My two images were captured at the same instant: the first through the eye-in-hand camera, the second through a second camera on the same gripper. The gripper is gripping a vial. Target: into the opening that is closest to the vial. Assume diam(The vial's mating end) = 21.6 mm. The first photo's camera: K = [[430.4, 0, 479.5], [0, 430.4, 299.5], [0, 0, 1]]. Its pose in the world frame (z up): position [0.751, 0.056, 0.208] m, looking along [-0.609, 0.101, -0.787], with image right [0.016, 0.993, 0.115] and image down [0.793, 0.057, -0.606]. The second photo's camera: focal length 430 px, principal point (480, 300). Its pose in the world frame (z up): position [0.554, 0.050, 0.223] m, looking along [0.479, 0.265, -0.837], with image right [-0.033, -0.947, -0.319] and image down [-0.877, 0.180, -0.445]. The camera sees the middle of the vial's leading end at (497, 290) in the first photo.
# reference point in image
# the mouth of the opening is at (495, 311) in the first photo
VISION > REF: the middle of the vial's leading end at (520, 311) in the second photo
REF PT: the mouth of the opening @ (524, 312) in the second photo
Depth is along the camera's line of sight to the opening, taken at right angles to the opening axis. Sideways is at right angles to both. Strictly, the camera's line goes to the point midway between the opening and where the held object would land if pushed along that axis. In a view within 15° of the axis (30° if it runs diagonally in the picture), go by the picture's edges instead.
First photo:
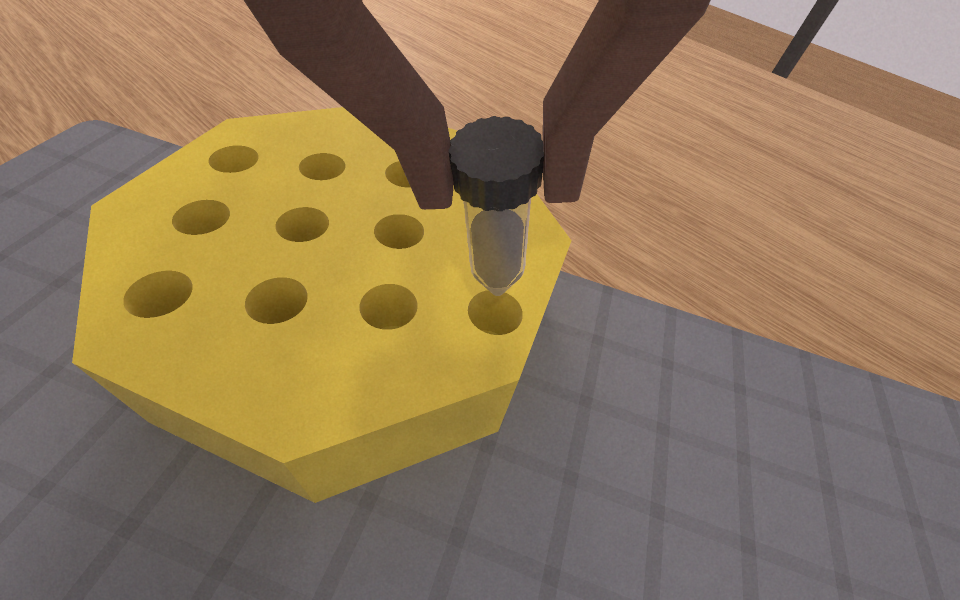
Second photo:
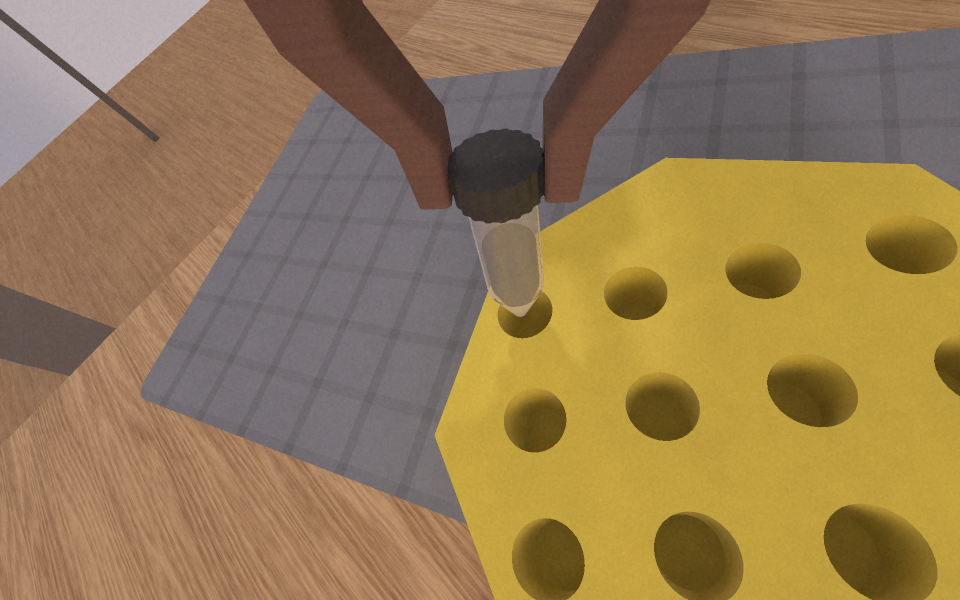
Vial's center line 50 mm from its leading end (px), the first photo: (497, 211)
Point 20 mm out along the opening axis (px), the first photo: (502, 282)
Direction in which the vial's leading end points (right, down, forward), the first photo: [0.04, 0.51, 0.86]
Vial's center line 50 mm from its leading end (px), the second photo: (505, 226)
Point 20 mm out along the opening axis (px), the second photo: (512, 291)
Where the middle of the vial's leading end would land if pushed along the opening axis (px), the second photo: (525, 320)
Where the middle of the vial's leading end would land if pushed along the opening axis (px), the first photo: (494, 304)

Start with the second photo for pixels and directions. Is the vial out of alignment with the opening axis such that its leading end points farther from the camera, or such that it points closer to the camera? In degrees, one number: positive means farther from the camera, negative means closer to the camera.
-3

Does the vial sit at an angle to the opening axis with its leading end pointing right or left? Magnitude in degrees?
Left, 11°

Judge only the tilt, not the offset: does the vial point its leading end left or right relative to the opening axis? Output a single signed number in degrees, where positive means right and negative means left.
-11

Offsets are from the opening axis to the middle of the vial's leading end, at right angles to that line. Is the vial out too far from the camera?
No
